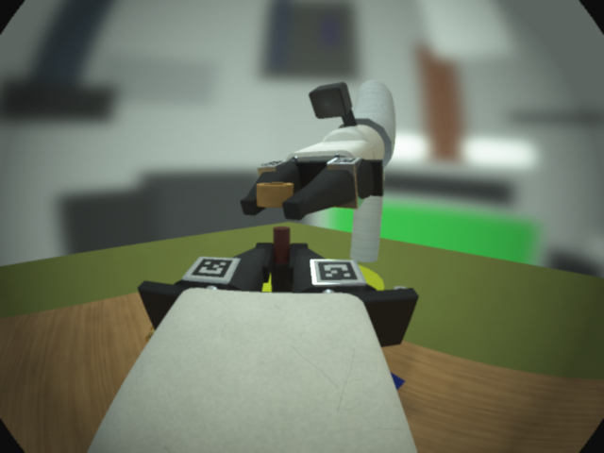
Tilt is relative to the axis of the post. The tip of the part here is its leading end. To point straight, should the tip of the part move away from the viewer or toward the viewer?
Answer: toward
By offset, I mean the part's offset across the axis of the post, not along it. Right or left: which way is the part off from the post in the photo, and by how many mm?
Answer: Left, 3.4 mm
